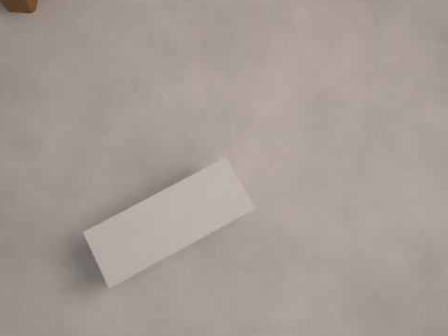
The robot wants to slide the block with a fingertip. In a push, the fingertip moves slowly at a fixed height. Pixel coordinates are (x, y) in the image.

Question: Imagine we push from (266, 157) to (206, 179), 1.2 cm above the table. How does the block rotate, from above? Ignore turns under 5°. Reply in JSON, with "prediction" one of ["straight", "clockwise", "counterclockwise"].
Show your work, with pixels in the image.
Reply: In the image, it goes mostly left.
The center of mass is at (170, 222).
The push's line passes above the center of mass.
Pushing left, above the center of mass, turns it counterclockwise.
Answer: {"prediction": "counterclockwise"}
